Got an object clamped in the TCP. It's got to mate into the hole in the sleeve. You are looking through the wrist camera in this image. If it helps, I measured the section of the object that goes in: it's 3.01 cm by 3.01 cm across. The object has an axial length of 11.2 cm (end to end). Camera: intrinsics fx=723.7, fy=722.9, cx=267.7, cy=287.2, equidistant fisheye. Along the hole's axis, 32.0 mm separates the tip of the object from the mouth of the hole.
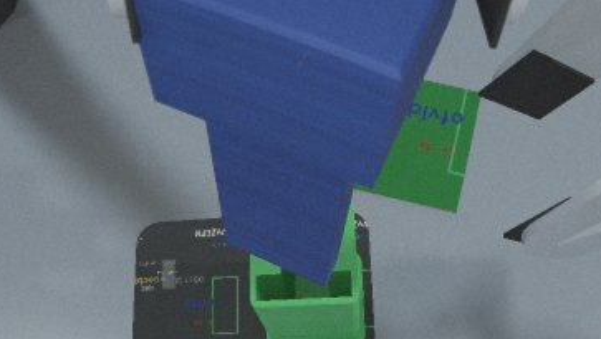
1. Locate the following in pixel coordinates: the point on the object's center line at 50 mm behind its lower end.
(304, 132)
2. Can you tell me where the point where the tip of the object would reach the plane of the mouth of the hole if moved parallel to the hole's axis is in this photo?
(307, 258)
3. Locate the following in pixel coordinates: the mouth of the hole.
(302, 253)
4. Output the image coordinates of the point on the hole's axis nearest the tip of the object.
(293, 216)
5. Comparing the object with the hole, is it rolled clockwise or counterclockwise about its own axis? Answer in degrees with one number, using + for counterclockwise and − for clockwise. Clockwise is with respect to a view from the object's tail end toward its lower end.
-26
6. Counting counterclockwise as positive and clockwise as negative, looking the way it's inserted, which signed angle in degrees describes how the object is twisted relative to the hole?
-26°
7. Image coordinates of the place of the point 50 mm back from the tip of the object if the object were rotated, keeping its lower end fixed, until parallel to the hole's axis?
(277, 136)
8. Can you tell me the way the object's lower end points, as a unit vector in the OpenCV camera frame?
[0.01, 0.31, 0.95]
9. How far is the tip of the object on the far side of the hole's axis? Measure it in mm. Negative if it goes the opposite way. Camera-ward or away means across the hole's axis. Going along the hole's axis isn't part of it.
-1.9
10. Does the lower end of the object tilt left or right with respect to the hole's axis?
left
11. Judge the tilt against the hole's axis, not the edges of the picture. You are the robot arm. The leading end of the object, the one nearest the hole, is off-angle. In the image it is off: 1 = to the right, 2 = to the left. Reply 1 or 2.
2
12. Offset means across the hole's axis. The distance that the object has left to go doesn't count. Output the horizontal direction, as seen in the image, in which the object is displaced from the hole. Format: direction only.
right
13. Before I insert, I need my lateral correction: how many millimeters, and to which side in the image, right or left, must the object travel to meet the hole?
1.0 mm, left
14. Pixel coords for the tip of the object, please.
(298, 221)
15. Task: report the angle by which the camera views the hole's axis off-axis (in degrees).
20°
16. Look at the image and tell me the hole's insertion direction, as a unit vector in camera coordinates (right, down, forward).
[0.13, 0.29, 0.95]
